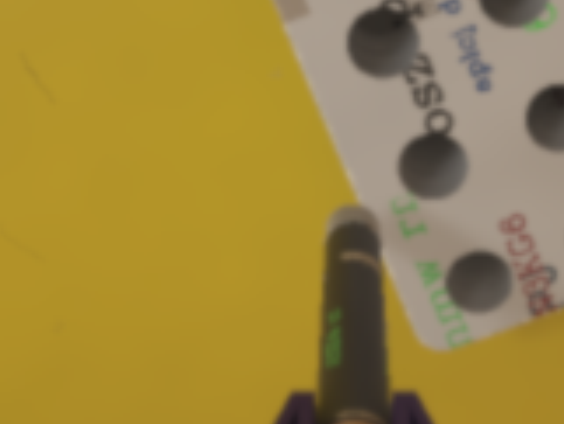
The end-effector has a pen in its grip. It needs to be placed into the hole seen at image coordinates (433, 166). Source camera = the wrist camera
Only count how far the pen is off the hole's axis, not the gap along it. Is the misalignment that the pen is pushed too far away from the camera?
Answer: Yes
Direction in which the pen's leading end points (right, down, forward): [0.00, -0.30, 0.95]
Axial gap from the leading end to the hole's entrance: 18.8 mm
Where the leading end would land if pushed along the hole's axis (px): x=352, y=195
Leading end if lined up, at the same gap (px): x=439, y=197
